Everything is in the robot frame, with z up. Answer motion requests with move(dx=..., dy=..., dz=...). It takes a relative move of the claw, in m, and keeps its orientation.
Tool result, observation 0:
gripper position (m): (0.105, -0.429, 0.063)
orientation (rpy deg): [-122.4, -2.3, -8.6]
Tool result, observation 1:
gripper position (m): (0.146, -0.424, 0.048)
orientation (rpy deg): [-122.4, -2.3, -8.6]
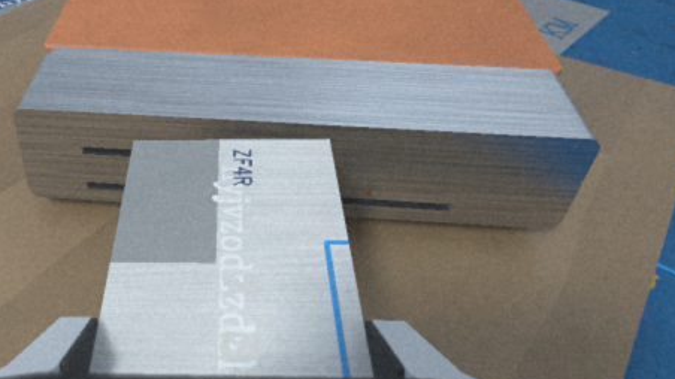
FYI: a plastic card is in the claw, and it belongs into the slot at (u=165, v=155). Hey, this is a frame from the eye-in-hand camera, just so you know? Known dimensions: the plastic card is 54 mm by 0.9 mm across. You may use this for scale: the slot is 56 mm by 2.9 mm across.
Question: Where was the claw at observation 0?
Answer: (0.105, -0.429, 0.063)

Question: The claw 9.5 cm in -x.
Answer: move(dx=-0.095, dy=0.000, dz=0.000)
